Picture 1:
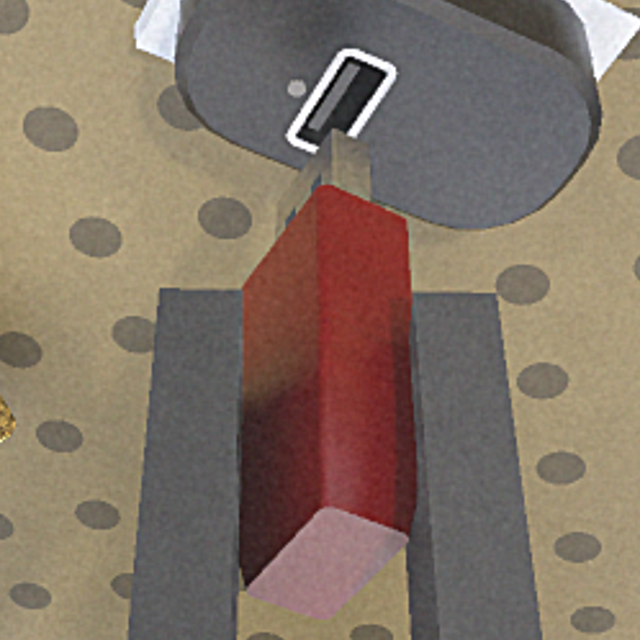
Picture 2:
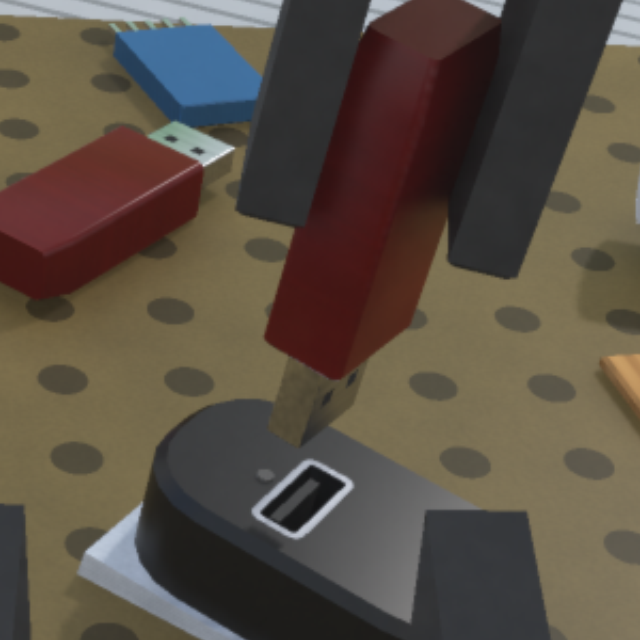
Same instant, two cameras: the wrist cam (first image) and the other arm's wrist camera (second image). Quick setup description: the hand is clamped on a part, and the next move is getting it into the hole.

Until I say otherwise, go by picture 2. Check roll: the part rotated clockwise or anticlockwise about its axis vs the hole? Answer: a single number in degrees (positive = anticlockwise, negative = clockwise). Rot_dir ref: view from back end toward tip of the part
-3
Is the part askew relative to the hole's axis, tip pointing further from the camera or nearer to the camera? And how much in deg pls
0 degrees
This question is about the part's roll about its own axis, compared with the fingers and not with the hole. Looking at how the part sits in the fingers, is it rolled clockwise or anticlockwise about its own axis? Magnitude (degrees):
29 degrees clockwise
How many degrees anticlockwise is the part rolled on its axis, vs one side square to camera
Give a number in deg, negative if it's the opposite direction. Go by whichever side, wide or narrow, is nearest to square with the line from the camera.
-22
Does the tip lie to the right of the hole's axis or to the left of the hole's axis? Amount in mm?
2.0 mm left
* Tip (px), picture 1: (322, 174)
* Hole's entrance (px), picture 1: (340, 105)
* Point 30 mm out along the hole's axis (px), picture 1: (342, 296)
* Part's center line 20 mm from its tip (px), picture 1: (323, 309)
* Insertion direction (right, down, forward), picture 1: [0.04, -0.70, 0.72]
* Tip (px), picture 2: (310, 418)
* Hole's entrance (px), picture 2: (303, 498)
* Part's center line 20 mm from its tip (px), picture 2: (356, 274)
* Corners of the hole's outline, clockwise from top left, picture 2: (257, 513), (311, 463), (347, 484), (294, 534)
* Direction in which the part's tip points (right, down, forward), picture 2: [-0.18, 0.73, 0.66]
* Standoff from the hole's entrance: 11.7 mm
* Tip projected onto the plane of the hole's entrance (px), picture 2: (286, 495)
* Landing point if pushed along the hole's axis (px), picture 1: (322, 105)
